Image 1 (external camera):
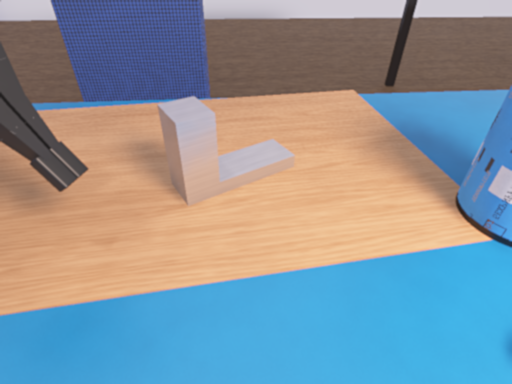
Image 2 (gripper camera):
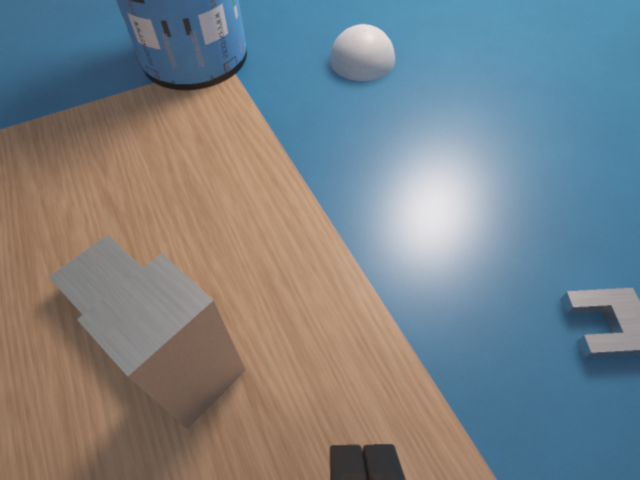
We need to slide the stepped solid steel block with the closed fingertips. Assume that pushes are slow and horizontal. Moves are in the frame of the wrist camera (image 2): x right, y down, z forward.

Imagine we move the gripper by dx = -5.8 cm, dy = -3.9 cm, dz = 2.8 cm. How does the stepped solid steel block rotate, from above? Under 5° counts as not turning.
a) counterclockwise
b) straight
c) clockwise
a

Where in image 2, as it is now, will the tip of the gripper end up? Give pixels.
[190, 311]
